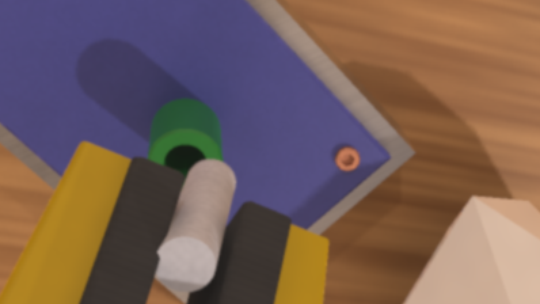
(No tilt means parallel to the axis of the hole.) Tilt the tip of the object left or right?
Left
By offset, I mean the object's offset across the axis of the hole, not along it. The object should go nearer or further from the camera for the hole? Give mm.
Further, 7.4 mm.
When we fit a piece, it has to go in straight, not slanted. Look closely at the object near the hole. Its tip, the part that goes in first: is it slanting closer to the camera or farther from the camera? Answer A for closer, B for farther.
B
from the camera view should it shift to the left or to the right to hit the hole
to the left
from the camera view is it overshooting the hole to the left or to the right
to the right
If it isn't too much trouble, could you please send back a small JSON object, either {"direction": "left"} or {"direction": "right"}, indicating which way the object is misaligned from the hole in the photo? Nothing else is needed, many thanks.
{"direction": "right"}
